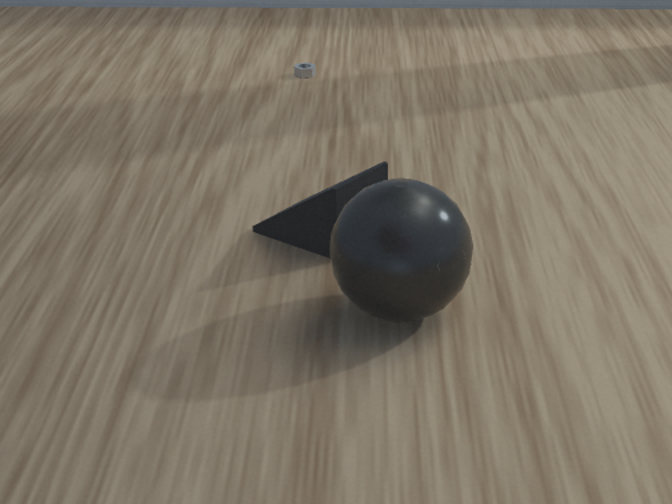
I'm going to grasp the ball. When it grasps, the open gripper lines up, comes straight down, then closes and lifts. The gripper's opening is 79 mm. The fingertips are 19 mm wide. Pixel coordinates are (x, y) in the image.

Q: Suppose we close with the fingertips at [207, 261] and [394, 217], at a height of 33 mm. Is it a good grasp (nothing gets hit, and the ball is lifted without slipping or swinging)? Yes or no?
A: No
